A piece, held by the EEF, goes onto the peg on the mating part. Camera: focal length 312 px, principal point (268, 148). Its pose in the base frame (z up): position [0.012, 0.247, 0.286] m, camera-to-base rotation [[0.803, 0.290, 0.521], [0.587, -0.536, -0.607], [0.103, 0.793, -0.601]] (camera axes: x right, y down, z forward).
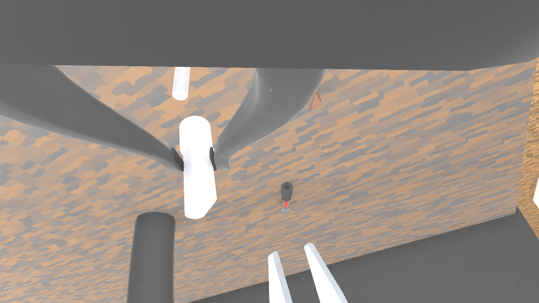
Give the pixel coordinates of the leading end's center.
(194, 127)
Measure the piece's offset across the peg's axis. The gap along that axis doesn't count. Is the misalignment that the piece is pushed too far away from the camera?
No
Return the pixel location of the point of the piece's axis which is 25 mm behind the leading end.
(197, 160)
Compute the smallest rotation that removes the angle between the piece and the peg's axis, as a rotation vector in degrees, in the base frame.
[10, 0, 0]
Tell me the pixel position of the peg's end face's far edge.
(179, 100)
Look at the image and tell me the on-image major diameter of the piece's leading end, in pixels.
31
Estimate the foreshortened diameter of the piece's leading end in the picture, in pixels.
23
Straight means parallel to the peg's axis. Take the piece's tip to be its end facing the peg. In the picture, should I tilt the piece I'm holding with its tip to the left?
No
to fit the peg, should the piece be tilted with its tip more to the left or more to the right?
right
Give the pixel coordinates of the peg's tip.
(179, 96)
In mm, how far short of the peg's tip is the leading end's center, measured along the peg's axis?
28.3 mm
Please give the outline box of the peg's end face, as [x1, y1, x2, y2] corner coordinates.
[173, 91, 185, 100]
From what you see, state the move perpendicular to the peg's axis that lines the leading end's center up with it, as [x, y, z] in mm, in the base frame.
[-6.8, -8.4, 0.0]
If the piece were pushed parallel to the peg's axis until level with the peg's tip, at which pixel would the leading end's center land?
(196, 91)
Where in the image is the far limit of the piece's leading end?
(194, 138)
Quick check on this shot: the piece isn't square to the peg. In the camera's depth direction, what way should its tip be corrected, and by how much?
Toward the camera, 9°
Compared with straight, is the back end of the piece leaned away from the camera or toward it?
Toward the camera
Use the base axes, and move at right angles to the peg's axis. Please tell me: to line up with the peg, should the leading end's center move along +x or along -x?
-x
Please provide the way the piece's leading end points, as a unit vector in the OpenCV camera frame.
[-0.21, -0.69, 0.70]
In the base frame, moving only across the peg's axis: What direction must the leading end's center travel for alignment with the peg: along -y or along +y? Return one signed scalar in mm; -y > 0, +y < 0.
8.4
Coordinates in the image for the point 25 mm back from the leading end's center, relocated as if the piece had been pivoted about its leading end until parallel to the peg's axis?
(193, 165)
